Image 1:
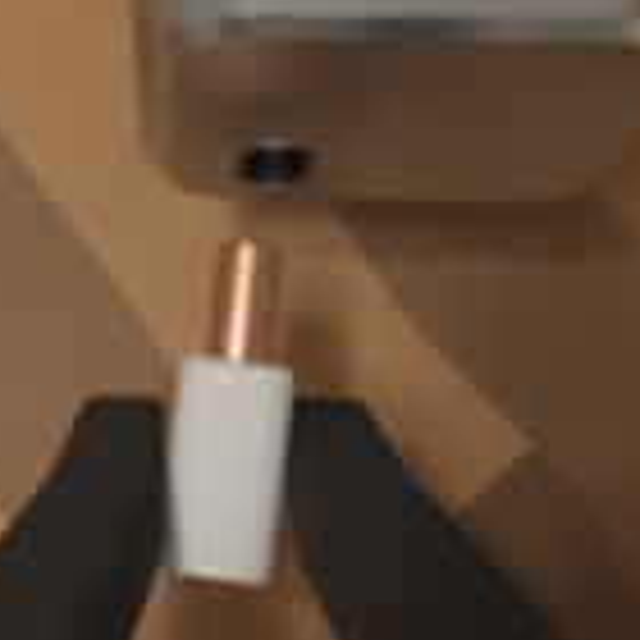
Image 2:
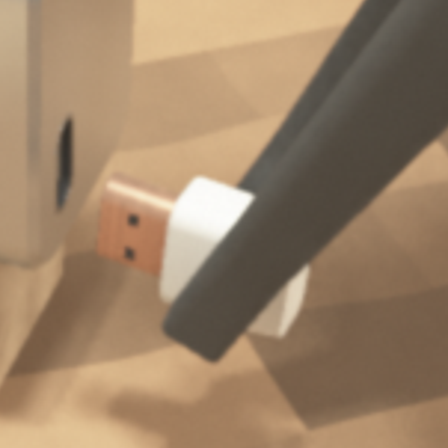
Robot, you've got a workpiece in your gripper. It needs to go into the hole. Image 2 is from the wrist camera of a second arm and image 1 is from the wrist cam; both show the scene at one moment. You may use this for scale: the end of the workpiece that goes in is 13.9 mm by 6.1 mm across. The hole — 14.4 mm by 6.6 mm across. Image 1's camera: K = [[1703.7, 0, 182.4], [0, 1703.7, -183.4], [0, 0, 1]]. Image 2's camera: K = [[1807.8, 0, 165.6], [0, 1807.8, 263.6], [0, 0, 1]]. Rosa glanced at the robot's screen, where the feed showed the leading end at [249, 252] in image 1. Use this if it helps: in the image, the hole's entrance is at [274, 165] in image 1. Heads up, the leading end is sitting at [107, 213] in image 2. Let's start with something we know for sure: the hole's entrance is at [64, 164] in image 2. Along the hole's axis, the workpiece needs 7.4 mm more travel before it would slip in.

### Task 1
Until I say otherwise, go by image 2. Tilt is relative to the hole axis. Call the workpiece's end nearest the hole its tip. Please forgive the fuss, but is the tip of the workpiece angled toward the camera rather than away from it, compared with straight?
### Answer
No
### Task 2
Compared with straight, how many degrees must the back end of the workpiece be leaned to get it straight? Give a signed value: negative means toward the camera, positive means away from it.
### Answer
+3°
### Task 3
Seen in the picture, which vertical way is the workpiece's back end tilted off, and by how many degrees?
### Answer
Down, 7°
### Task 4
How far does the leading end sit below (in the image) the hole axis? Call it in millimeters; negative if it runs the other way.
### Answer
6
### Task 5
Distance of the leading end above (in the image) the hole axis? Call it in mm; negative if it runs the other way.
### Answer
-6
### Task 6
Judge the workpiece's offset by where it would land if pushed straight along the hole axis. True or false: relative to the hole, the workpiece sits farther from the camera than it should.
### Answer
True
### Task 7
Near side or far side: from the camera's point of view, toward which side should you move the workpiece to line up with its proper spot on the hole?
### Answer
Near side
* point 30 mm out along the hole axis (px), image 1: [280, 493]
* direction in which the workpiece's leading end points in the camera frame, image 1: [0.13, -0.92, 0.38]
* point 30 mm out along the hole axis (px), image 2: [267, 208]
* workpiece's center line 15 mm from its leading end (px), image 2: [202, 247]
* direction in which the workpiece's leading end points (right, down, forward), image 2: [-0.91, -0.33, 0.25]
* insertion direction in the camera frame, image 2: [-0.96, -0.22, 0.20]
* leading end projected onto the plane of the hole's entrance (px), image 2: [58, 202]
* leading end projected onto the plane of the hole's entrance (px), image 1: [248, 178]
